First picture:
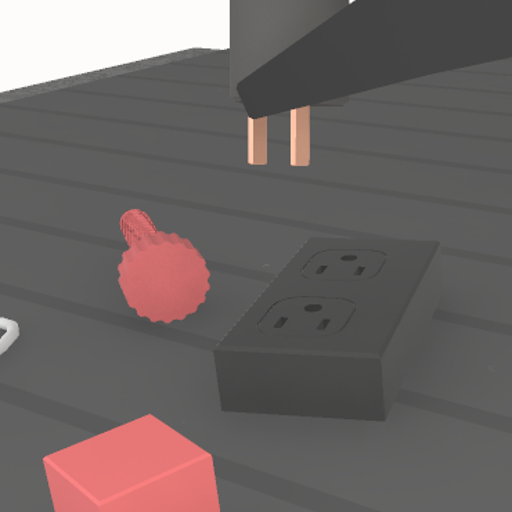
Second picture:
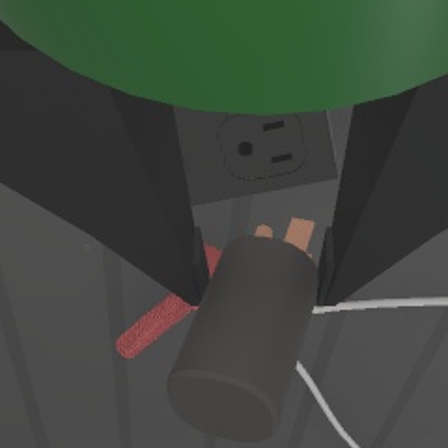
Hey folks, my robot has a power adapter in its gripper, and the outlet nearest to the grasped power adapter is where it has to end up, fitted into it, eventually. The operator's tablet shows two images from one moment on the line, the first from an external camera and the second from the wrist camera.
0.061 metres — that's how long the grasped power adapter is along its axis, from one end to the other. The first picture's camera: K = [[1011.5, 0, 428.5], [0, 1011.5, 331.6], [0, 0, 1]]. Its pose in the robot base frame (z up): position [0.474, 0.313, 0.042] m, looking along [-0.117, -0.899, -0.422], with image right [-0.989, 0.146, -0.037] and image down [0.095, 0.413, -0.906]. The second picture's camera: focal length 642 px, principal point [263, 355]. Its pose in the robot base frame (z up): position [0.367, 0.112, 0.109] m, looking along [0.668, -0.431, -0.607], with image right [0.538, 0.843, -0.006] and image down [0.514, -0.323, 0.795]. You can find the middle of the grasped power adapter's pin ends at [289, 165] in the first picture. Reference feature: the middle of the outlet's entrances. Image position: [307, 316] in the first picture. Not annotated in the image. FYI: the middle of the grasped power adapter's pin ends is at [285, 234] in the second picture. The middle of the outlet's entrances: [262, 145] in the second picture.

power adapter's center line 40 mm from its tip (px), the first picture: [290, 7]
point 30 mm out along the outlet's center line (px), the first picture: [297, 217]
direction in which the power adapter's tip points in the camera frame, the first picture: [-0.03, 0.98, 0.18]
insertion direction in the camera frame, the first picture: [0.04, 0.91, 0.42]
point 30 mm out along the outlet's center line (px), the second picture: [261, 204]
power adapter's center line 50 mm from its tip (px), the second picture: [234, 375]
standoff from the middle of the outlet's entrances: 47.0 mm
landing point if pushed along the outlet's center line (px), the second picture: [283, 137]
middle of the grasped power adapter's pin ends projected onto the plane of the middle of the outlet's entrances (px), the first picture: [304, 326]

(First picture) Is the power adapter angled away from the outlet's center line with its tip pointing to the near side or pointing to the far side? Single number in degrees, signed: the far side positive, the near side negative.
-14

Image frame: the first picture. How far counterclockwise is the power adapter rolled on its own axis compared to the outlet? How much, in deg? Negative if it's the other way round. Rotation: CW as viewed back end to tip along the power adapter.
-13

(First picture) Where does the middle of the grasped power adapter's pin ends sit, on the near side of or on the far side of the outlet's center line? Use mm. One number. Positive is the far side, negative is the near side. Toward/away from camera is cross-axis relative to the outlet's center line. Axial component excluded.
-7.4

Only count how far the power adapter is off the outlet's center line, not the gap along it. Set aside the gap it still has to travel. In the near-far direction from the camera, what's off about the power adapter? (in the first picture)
It's too near the camera.

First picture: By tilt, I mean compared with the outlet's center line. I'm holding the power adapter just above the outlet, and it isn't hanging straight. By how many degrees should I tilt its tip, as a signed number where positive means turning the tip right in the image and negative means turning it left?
6°

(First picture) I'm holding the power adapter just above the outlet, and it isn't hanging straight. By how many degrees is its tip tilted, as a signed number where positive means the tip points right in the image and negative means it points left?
-6°

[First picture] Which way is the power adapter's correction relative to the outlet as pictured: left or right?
Right

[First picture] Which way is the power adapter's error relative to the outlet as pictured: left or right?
Left

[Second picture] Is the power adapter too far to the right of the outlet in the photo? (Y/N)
Y
